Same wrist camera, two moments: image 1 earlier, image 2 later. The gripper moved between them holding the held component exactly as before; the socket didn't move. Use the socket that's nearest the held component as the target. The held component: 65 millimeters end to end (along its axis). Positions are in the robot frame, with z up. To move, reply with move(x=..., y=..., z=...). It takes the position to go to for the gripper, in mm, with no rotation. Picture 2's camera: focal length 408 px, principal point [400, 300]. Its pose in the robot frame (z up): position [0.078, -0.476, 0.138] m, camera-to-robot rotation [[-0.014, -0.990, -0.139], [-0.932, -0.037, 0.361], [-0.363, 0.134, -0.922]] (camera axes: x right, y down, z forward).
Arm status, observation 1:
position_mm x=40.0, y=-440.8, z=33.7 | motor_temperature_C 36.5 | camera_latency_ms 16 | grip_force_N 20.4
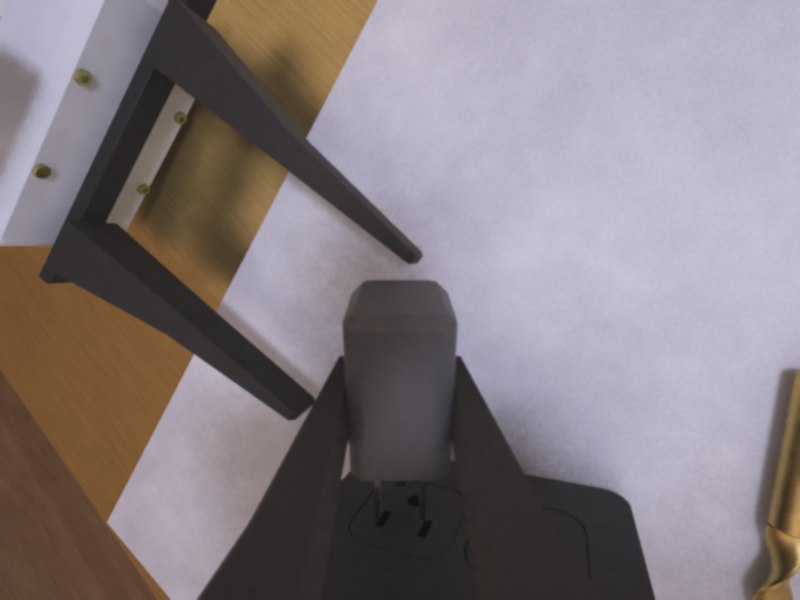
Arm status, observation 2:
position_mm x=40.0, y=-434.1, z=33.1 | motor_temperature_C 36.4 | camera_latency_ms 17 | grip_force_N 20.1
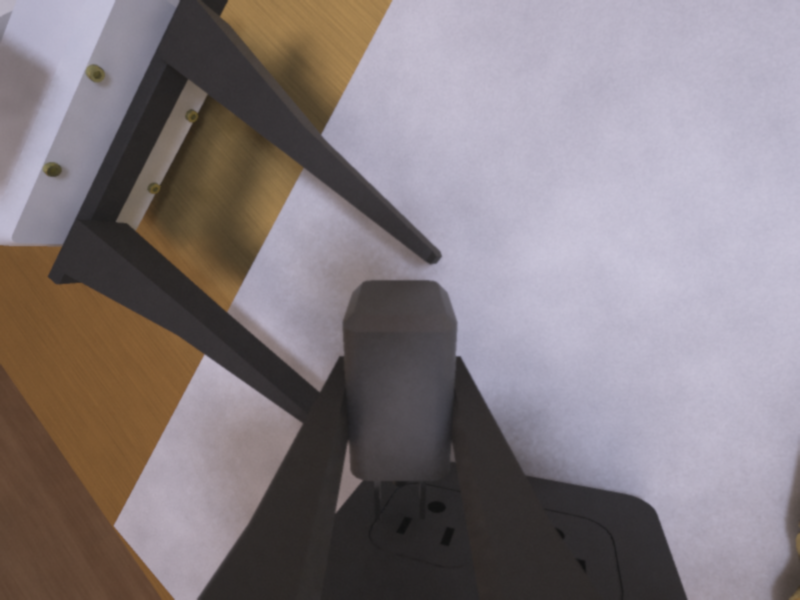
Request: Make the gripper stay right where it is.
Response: move(x=40.0, y=-434.1, z=33.1)
